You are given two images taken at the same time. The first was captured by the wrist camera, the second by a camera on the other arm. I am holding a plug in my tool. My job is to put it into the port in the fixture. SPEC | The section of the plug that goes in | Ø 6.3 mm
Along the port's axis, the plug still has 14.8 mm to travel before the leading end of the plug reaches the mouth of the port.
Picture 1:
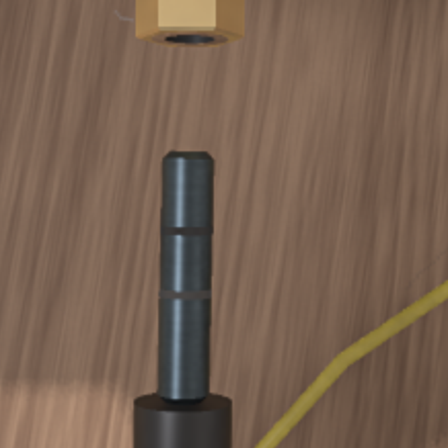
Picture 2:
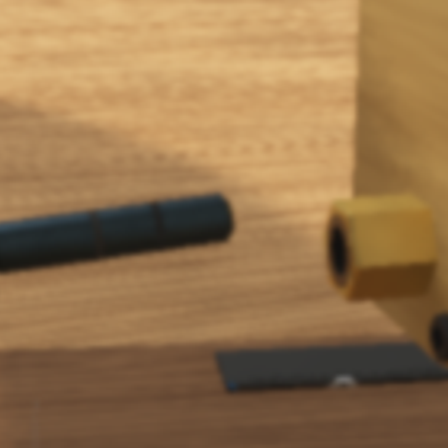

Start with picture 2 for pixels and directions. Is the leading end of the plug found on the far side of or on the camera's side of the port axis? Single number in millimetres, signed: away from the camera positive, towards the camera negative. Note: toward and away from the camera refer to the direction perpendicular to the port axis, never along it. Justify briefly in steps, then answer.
Picture 2: tip at (229,216), port at (338,251)
Picture 1: tip at (188,151), port at (190,39)
Let g be the gap along the axis, d the offset away from picture 2's camera, and s the offset downward in picture 2
s ≈ -5.3 mm
In picture 2 it looks 13.3 mm out along the axis: 0.94 g + 0.33 d = 13.3
In picture 1 it looks -0.1 mm across the axis (right is positive): -0.93 d + 0.37 s = -0.1
Solving: g = 14.9 mm, d = -2.0 mm
Answer: -2.0
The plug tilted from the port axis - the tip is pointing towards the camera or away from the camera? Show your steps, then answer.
If it were straight, the plug would be seen about 75° from end-on
It's seen about 77° from end-on
Its rear end leans 77 - 75 = 2° away from the camera, so its tip points towards the camera
Answer: Towards
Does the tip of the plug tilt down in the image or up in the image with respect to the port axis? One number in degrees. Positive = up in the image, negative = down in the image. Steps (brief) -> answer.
Tip at (229,216)
20 mm back along its center line: (70,238)
If it were straight, that would be at (69,227)
The difference has a component of 11.6 px down in the image
At about 8.37 px/mm, that's 11.6 / 8.37 = 1.4 mm
Its rear end leans asin(1.4 / 20) = 4° that way, so its tip points up in the image
Answer: 4
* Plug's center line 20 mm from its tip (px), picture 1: (184,317)
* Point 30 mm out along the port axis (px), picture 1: (188,276)
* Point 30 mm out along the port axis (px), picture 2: (110,268)
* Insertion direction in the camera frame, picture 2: [0.93, -0.12, 0.35]
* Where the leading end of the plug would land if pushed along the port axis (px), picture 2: (340,209)
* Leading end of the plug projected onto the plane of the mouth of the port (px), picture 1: (189,30)
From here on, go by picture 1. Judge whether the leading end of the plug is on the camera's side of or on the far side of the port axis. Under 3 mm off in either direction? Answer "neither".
Camera's side
